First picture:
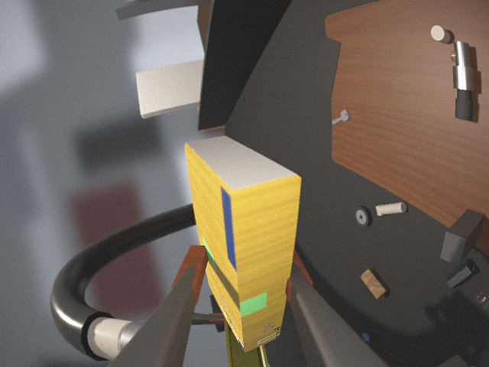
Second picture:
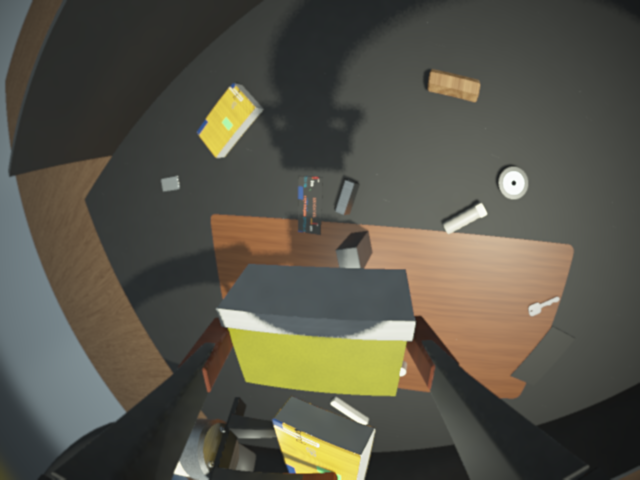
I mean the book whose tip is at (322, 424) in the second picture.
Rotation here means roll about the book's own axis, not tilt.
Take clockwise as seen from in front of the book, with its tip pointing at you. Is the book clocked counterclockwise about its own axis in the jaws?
no
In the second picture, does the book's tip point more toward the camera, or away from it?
toward
